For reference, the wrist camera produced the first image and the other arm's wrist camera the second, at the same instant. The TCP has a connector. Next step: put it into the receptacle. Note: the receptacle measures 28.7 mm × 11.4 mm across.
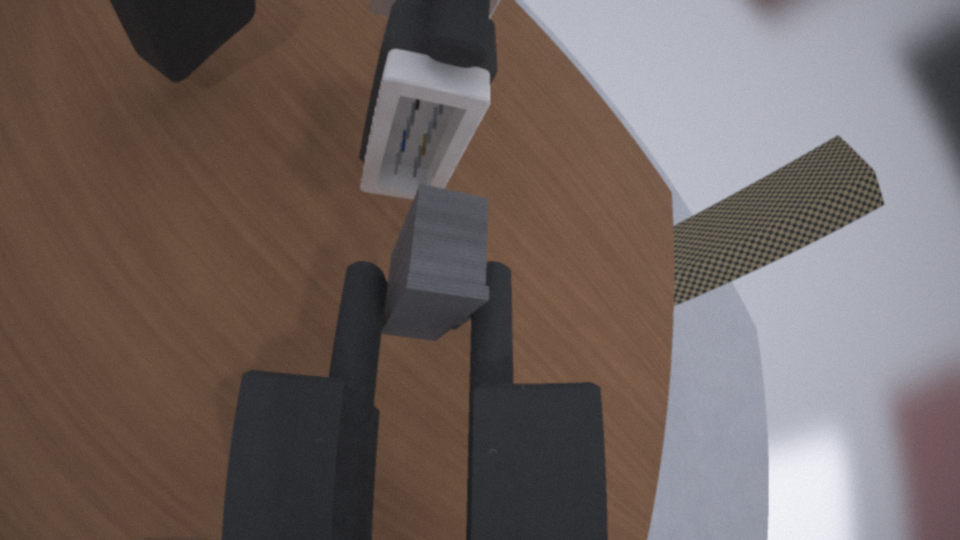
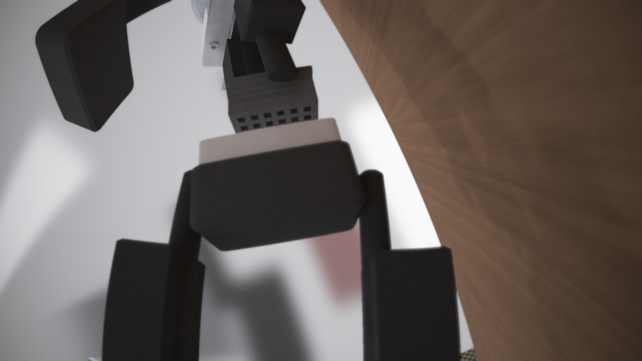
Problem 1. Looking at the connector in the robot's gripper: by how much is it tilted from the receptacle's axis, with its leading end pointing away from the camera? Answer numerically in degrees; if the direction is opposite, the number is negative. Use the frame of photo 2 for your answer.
2.5
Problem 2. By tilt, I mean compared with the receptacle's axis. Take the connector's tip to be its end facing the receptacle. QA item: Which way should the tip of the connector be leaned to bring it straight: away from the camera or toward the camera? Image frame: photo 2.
The tip should be leaned 2.5° toward the camera.
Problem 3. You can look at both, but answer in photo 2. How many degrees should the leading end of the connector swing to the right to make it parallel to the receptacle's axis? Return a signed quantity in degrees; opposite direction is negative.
0.0
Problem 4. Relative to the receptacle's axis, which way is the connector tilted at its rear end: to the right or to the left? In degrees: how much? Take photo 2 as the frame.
0.0°
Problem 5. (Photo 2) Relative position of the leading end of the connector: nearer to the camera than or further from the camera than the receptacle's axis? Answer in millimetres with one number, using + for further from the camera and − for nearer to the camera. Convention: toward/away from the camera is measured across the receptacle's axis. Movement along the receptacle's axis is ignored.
4.6
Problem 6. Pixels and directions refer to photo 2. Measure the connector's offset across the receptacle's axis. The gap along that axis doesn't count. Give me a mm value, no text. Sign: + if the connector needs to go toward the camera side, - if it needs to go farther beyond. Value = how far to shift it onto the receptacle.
4.6
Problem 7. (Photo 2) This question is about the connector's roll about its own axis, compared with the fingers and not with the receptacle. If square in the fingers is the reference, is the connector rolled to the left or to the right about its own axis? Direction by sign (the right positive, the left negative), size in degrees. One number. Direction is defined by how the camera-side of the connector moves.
-21.1
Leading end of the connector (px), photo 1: (432, 229)
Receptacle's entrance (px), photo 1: (414, 152)
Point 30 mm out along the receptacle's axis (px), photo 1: (403, 303)
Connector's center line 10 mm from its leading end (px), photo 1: (427, 281)
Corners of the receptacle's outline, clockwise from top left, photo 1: (399, 95), (466, 109), (426, 194), (375, 186)
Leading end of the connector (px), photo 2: (275, 118)
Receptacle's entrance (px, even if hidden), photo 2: (270, 148)
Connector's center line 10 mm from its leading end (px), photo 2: (272, 96)
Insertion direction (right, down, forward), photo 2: [0.19, 0.86, -0.47]
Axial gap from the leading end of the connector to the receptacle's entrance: 15.0 mm
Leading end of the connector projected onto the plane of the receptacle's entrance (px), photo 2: (280, 156)
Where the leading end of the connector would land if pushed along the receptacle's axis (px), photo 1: (436, 162)
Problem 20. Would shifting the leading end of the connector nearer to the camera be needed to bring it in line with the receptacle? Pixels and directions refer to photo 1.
Yes
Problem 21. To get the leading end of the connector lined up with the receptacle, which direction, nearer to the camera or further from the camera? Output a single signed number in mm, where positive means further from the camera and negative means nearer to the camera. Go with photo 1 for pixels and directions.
-2.9
